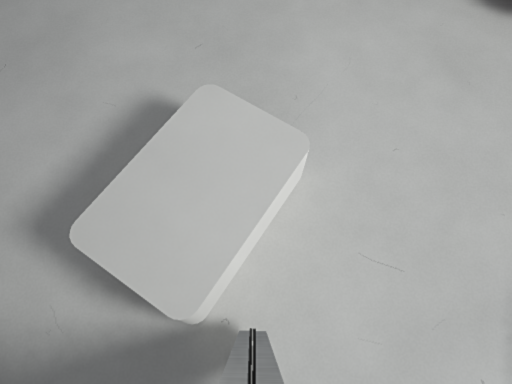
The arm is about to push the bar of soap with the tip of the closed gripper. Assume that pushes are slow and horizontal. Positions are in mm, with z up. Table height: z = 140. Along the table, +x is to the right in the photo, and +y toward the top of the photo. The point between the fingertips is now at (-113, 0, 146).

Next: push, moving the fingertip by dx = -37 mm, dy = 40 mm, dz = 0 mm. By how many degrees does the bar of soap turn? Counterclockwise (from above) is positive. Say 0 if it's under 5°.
-37
